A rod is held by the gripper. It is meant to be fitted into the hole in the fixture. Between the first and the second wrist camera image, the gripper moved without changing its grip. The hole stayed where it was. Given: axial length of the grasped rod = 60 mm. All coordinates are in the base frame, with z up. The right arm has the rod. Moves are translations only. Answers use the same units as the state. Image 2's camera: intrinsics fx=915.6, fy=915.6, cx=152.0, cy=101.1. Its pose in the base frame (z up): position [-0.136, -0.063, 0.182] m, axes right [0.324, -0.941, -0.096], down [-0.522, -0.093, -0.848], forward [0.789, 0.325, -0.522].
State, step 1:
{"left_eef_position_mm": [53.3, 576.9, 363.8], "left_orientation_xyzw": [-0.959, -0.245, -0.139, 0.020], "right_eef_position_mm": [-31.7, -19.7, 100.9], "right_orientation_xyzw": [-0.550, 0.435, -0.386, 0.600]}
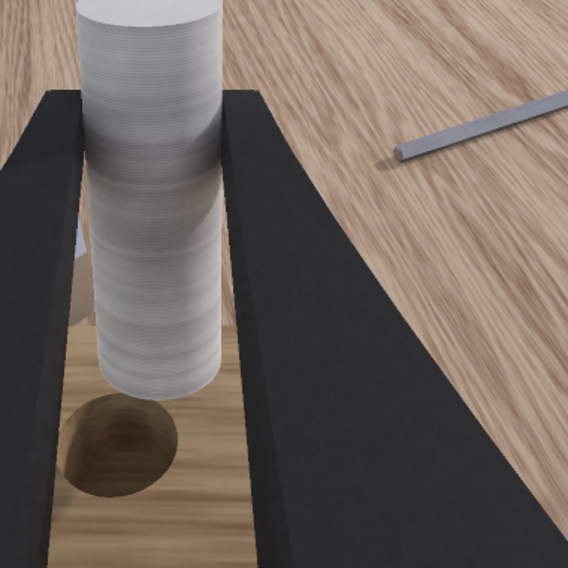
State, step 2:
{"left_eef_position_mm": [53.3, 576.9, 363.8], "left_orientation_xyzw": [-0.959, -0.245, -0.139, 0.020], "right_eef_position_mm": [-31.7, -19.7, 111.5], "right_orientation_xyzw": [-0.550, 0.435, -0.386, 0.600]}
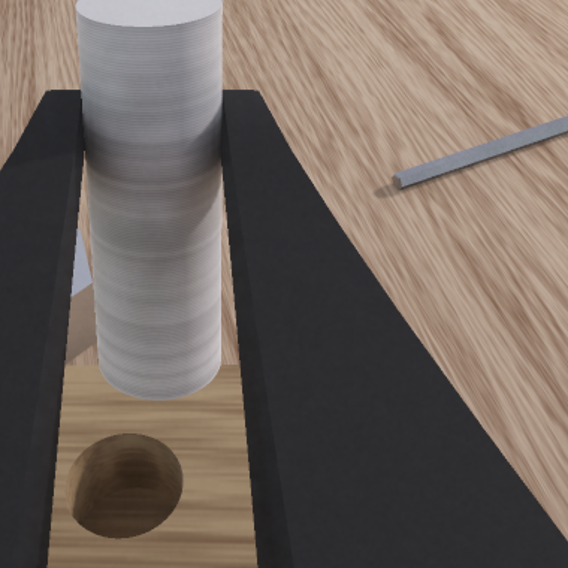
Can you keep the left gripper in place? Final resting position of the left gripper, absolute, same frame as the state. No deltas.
[53.3, 576.9, 363.8]
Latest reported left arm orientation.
[-0.959, -0.245, -0.139, 0.020]
